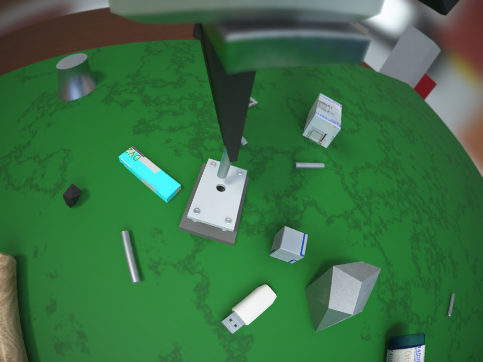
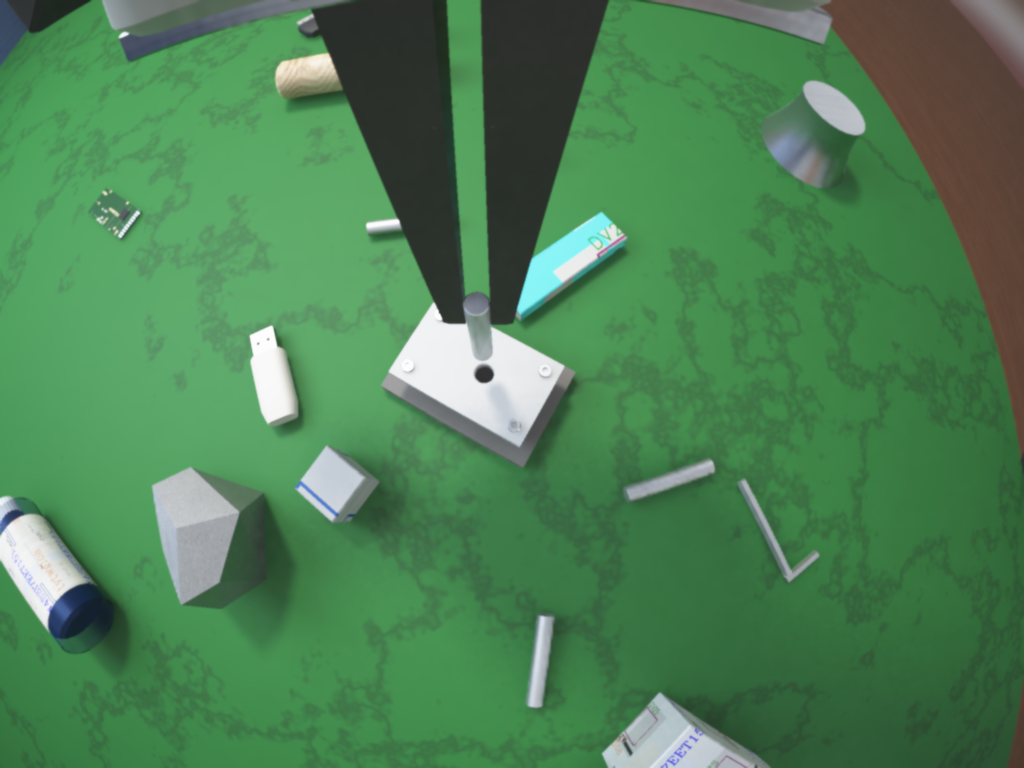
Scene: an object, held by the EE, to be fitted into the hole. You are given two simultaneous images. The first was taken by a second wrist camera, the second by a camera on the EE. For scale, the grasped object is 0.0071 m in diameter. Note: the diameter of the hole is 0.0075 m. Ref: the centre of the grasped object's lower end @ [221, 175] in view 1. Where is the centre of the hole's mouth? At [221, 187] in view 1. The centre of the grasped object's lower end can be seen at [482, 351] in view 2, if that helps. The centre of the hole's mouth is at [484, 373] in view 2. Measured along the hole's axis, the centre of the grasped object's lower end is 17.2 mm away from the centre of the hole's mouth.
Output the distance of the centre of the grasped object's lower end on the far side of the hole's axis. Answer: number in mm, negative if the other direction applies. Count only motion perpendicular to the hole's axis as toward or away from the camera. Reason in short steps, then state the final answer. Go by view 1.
View 1: lower end at [221, 175], hole at [221, 187]
View 2: lower end at [482, 351], hole at [484, 373]
Let g be the gap along the axis, d the offset away from view 1's camera, and s the offset to the right in view 1
s ≈ -2.3 mm
In view 1 it looks 8.4 mm out along the axis: 0.56 g + 0.83 d + 0.01 s = 8.4
In view 2 it looks 7.4 mm out along the axis: 0.28 g - 0.57 d - 0.77 s = 7.4
Solving: g = 17.2 mm, d = -1.4 mm
Answer: -1.4
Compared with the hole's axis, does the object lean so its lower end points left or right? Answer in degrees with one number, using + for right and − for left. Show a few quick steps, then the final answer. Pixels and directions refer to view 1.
Lower end at [221, 175]
20 mm back along its center line: [227, 157]
If it were straight, that would be at [227, 157]
The difference has a component of 0.1 px right
At about 1.54 px/mm, that's 0.1 / 1.54 = 0.1 mm
Its top leans asin(0.1 / 20) = 0° that way
Answer: 0
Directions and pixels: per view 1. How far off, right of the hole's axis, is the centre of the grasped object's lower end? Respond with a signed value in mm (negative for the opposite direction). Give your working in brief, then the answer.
Lower end at [221, 175], hole at [221, 187]
Gap along the axis ≈ 17.2 mm
Pushed straight in, it lands at [217, 187]
Its miss has a component of 2.9 px left
Scale that way ≈ 1.27 px/mm
Offset = 2.9 / 1.27 = 2.3 mm
Answer: -2.3
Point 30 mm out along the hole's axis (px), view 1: [228, 163]
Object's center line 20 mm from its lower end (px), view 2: [479, 330]
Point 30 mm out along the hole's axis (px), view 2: [481, 346]
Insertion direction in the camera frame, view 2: [-0.02, 0.26, 0.97]
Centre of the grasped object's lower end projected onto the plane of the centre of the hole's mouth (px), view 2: [484, 366]
